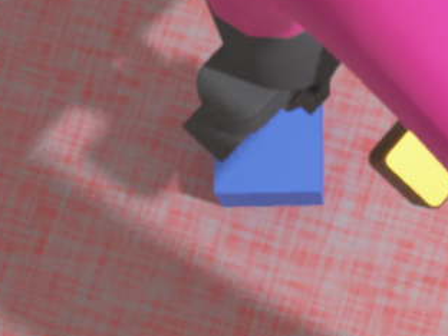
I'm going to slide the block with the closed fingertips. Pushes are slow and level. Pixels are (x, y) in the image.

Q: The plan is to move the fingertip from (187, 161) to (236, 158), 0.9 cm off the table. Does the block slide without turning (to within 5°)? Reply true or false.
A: true
